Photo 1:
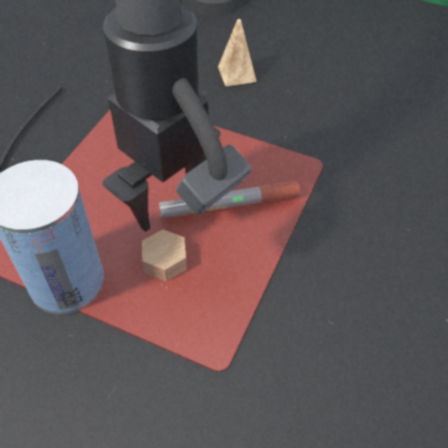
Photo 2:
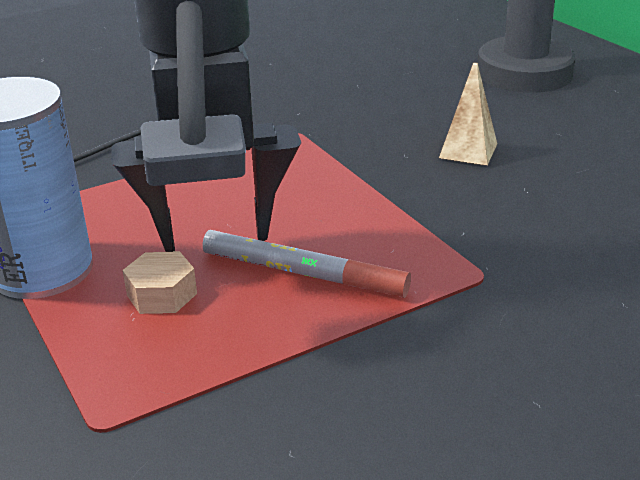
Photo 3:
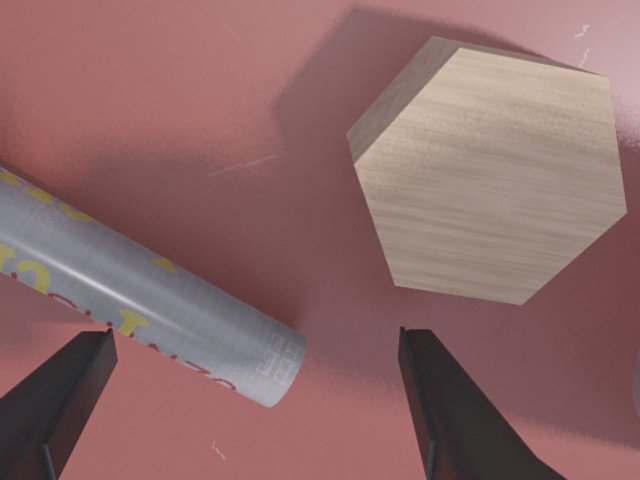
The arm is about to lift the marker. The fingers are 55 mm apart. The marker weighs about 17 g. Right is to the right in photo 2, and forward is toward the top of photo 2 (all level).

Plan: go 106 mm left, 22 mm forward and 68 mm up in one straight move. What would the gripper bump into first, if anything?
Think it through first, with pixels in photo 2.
Path of the gripper's tip: (216, 244) to (46, 140)
Height above the table: 10 mm to 78 mm
After 31 mm, a finger hits the can at (66, 127).
Answer: The can
